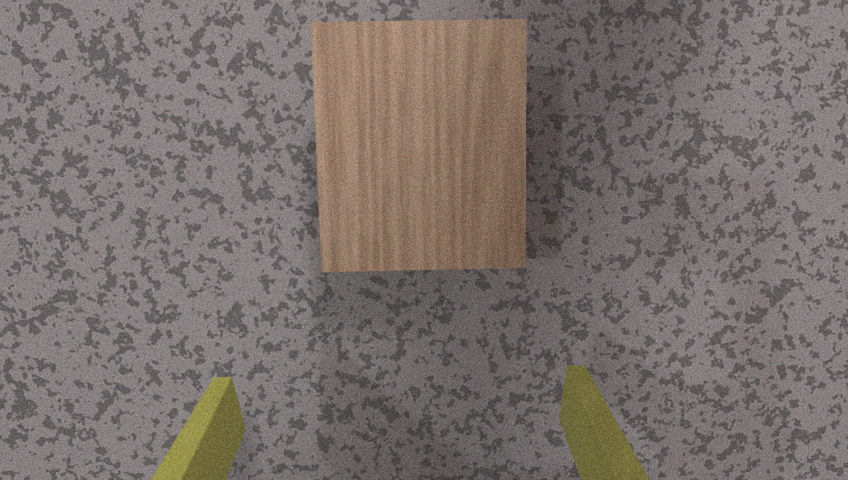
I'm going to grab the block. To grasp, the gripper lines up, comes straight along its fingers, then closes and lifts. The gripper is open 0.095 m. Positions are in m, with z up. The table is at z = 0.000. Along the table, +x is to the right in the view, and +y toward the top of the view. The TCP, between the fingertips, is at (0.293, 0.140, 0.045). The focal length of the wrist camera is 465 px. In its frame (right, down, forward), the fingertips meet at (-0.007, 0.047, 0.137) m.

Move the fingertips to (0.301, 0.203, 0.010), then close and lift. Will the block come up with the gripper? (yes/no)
yes

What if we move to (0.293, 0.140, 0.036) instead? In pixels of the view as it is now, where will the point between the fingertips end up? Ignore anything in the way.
(402, 385)

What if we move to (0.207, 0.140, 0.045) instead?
(105, 400)

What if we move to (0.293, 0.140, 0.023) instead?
(403, 370)
